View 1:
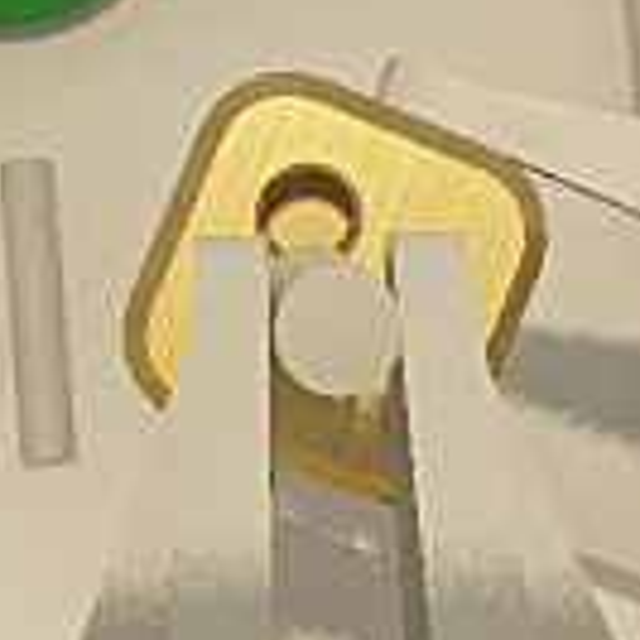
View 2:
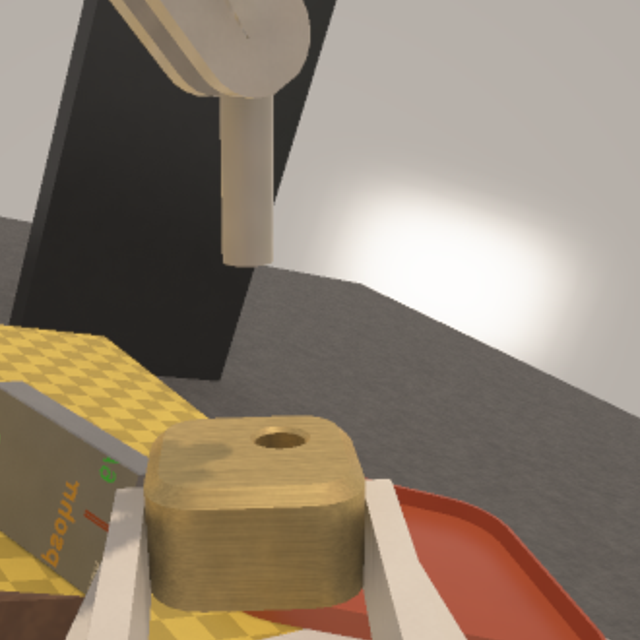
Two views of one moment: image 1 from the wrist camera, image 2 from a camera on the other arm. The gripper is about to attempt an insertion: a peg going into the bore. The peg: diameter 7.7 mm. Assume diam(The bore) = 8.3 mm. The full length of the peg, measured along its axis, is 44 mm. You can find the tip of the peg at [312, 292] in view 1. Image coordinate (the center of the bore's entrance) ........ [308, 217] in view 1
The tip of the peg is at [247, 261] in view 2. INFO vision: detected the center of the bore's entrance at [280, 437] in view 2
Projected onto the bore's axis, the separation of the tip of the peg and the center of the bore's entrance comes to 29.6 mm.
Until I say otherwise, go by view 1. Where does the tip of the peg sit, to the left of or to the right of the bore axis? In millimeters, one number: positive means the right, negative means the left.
0

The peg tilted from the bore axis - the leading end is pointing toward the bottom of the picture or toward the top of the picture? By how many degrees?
down, 1 degree

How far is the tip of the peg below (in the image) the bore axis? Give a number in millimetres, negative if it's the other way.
5

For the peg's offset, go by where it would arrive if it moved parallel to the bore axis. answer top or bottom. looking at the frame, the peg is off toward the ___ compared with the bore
bottom

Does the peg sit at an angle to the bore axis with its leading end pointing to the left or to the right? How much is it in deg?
left, 1 degree
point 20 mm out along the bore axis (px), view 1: [312, 225]
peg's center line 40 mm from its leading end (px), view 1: [336, 326]
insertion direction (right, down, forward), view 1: [-0.02, 0.06, 1.00]
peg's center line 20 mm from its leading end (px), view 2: [246, 124]
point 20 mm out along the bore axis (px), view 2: [278, 318]
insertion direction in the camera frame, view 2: [0.03, 0.94, 0.34]
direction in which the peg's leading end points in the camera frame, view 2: [0.01, 0.94, 0.35]
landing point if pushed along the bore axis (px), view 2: [252, 442]
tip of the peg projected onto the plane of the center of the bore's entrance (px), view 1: [307, 271]

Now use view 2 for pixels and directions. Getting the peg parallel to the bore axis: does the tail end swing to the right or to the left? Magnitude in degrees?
left, 1 degree

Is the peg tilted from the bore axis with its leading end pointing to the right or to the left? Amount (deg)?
left, 1 degree
